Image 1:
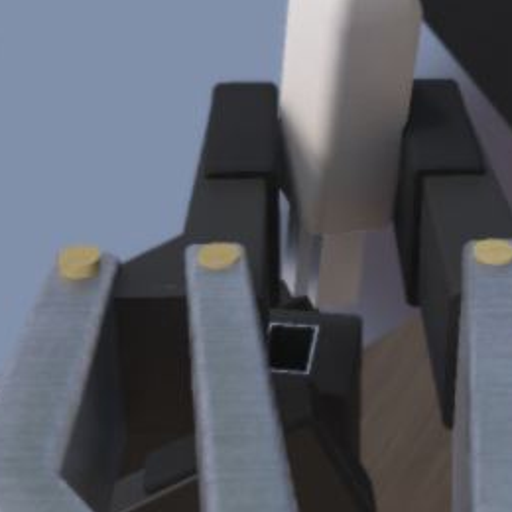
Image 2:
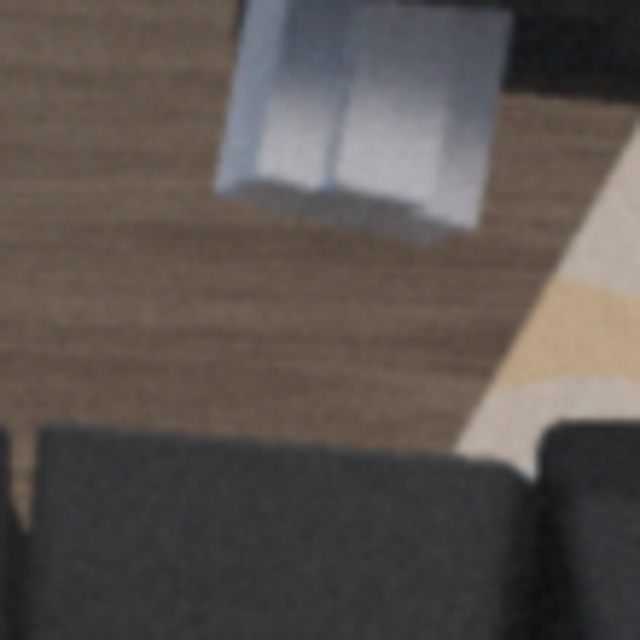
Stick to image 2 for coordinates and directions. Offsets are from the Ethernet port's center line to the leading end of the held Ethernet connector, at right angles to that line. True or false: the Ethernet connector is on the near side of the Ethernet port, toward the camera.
False

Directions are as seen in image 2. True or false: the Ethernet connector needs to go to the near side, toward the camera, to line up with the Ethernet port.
True

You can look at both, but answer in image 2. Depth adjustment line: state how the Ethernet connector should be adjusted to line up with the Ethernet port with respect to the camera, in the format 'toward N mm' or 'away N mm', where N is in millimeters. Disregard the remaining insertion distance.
toward 5 mm

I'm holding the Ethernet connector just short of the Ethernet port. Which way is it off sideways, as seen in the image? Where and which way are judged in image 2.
Right.

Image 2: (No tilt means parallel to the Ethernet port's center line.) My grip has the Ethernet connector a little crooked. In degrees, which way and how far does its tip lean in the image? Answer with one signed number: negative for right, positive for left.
4.4°

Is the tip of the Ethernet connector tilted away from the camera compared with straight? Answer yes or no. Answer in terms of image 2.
no

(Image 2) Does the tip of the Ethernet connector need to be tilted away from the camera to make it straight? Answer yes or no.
yes

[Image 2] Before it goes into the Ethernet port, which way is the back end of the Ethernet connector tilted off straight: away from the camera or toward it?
The back end is tilted 5.2° away from the camera.
